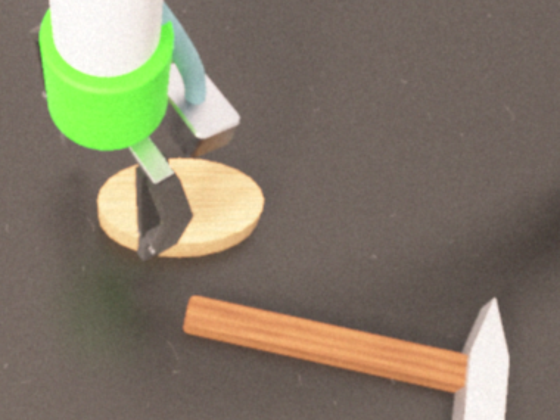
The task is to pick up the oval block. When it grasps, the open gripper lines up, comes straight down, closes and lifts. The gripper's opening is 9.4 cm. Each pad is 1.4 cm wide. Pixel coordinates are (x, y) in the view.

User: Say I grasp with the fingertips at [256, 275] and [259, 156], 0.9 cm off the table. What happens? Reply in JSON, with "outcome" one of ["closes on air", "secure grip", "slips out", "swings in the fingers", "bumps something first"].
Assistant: {"outcome": "slips out"}
